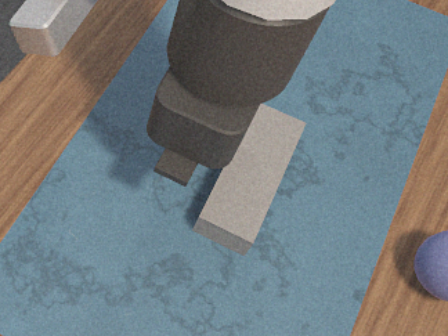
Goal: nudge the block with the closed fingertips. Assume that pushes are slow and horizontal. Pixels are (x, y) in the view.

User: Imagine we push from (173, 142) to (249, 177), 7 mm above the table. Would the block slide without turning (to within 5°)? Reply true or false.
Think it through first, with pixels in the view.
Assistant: In the view, it goes mostly right.
The center of mass is at (250, 175).
The push's line passes through the center of mass.
Pushing right, through the center of mass, slides it with almost no turn.
Answer: true
